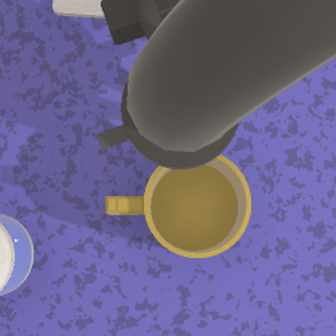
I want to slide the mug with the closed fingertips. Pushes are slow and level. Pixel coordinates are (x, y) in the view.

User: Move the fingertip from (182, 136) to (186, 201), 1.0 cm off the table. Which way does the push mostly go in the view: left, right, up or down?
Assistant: down

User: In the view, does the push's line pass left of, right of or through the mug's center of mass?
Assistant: Through it

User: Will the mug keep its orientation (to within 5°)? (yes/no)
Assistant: yes
